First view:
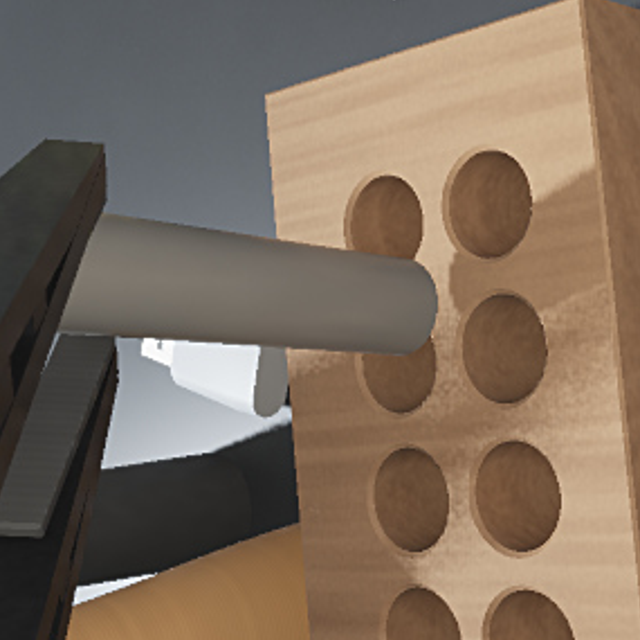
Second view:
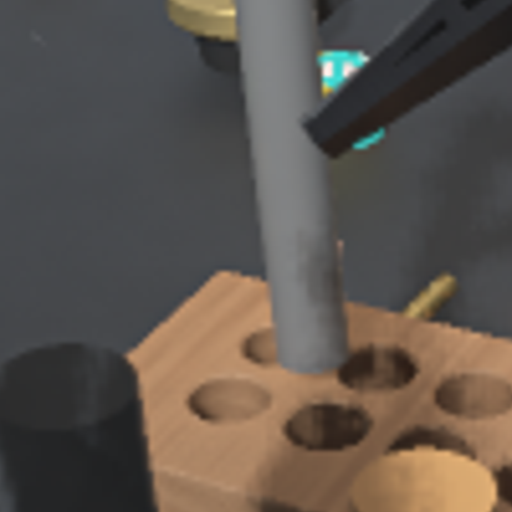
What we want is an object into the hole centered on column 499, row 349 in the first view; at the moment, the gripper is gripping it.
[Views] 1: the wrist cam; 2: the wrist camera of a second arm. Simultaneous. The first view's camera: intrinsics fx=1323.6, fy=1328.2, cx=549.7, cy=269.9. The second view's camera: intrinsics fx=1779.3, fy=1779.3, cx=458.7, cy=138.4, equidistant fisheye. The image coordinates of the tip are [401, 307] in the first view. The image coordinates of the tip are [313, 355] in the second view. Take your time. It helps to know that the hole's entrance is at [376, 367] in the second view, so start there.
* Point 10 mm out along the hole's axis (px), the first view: [444, 352]
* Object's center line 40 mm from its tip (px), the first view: [122, 276]
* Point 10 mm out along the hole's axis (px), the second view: [375, 316]
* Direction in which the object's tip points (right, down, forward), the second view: [0.06, 0.92, 0.39]
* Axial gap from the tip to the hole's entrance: 6.4 mm
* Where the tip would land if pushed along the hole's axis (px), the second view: [315, 388]
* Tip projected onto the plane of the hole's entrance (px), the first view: [436, 306]
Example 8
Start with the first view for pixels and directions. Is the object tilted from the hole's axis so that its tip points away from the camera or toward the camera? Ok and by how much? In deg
Away, 1°
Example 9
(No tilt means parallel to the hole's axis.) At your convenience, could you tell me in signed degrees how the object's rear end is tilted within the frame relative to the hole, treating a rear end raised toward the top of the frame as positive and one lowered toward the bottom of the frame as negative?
+5°
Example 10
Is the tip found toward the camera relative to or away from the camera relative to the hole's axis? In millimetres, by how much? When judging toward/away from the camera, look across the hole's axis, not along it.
Away, 10.0 mm
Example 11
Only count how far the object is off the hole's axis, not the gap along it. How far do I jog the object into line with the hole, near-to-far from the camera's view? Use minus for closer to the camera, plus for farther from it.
-10.0 mm
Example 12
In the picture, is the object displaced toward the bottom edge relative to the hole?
No
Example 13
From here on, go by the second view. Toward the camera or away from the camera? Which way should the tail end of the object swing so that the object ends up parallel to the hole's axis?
Toward
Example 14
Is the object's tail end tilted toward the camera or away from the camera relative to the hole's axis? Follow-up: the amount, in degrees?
Away, 3°
